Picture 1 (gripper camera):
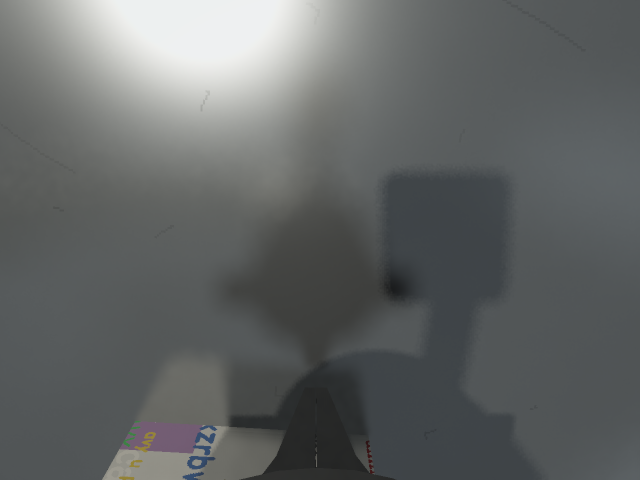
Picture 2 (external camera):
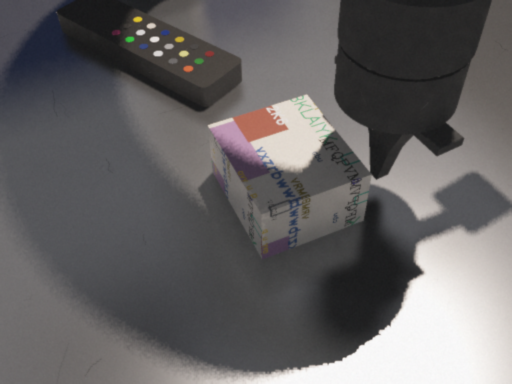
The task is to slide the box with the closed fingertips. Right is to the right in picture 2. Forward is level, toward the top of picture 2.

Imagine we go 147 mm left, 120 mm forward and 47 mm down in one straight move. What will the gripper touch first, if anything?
The box
